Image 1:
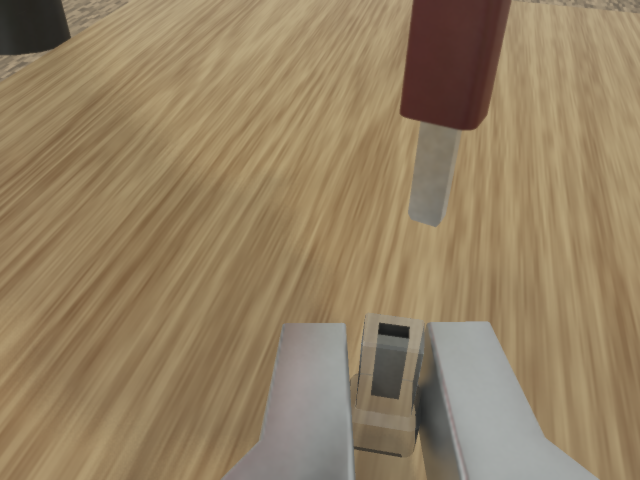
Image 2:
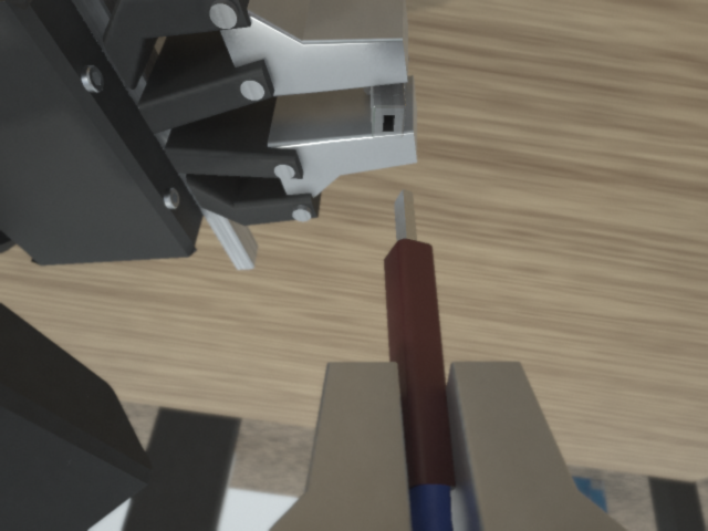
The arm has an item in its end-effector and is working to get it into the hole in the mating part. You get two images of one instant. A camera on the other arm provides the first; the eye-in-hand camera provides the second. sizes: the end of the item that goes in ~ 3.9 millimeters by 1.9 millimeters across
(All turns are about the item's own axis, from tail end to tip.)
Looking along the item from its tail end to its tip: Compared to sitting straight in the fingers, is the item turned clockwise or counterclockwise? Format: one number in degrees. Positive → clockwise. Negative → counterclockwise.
20
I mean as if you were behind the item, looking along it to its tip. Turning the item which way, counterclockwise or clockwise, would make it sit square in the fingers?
counterclockwise
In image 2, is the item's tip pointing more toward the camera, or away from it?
away
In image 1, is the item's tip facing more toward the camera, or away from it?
away
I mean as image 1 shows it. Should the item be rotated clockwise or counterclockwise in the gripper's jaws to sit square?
counterclockwise
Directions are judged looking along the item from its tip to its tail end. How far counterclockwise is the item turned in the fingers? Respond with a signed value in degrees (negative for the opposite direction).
20
